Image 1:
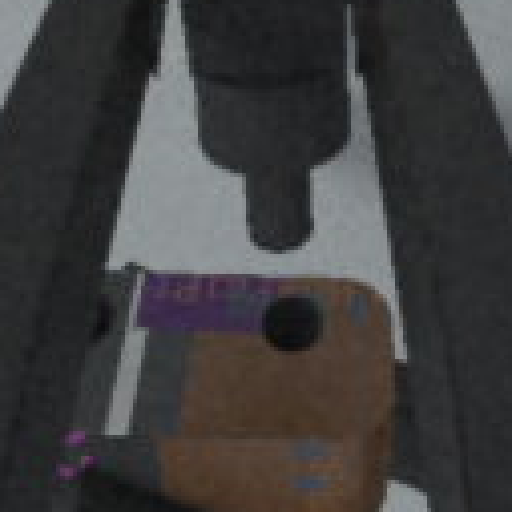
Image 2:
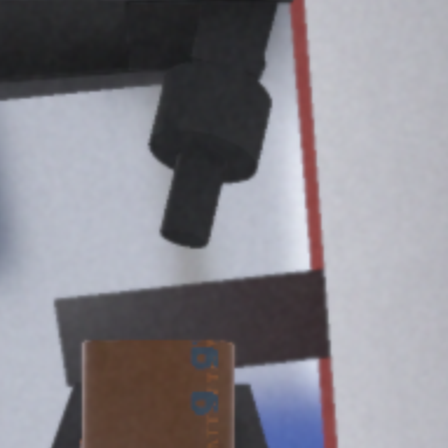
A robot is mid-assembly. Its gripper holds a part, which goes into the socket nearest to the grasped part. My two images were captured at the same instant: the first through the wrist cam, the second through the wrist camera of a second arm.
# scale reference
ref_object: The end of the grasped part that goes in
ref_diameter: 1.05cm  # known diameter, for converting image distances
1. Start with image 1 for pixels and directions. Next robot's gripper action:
Tilt the part's tail end 3 deg right and 13 deg closer to the camera, pivoting on its tip. Shift the part 1.8 mm right. Then push it straight in.
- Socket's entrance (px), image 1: [292, 323]
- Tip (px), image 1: [280, 232]
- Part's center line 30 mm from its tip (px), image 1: [270, 60]
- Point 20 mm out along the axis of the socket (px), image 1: [292, 240]
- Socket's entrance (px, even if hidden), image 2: [184, 346]
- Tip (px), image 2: [183, 239]
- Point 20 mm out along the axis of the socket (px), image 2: [185, 248]
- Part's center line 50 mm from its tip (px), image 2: [236, 16]
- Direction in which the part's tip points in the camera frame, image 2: [-0.22, 0.97, -0.09]
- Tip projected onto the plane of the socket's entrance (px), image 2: [183, 347]
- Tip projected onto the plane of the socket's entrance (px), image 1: [281, 324]
